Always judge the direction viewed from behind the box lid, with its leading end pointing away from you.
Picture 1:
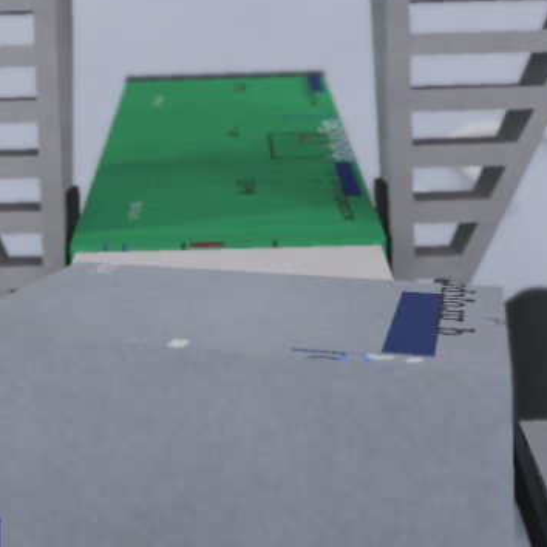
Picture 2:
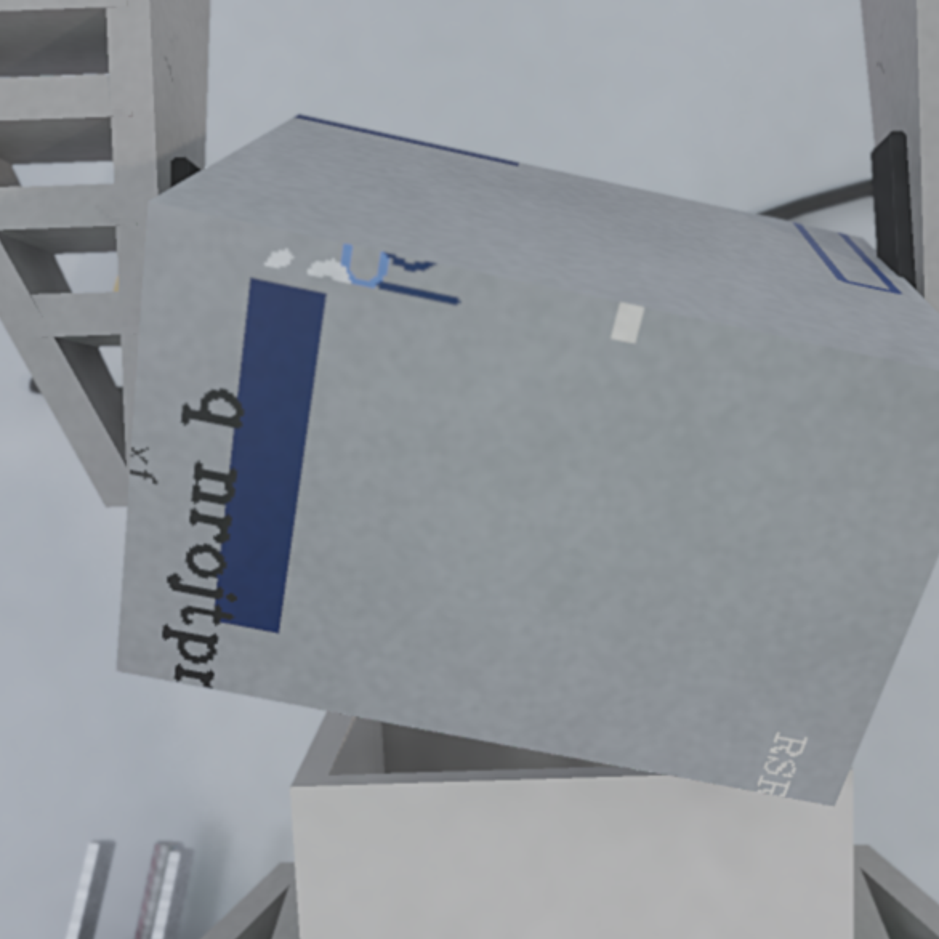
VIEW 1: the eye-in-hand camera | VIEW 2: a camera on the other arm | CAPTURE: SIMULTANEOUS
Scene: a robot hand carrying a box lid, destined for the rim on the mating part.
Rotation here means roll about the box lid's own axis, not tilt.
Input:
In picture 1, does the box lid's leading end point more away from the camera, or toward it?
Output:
away

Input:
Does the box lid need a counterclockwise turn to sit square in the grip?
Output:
yes

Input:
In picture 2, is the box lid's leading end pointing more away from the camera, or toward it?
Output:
away

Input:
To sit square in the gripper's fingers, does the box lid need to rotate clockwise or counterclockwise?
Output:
counterclockwise
